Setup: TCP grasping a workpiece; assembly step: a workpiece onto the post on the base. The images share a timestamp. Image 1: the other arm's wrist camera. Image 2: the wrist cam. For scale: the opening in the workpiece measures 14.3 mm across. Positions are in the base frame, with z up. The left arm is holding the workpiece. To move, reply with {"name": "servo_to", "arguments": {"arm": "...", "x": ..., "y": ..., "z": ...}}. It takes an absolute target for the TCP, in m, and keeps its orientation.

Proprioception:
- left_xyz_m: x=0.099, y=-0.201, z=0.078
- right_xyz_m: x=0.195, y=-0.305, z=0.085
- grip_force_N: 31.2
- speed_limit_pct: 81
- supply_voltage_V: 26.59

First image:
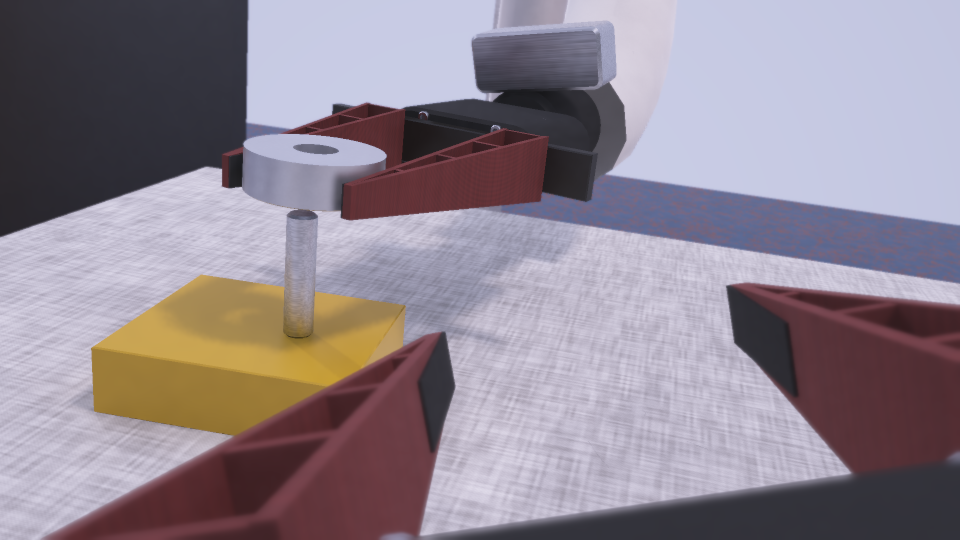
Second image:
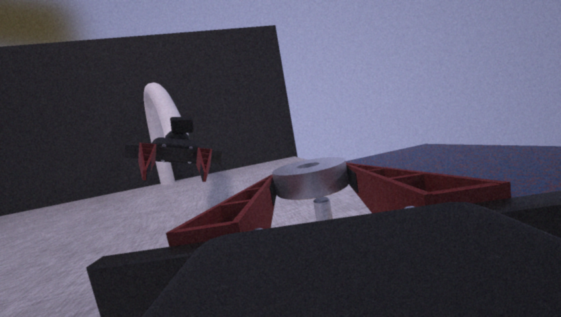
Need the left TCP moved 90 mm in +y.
{"name": "servo_to", "arguments": {"arm": "left", "x": 0.099, "y": -0.111, "z": 0.078}}
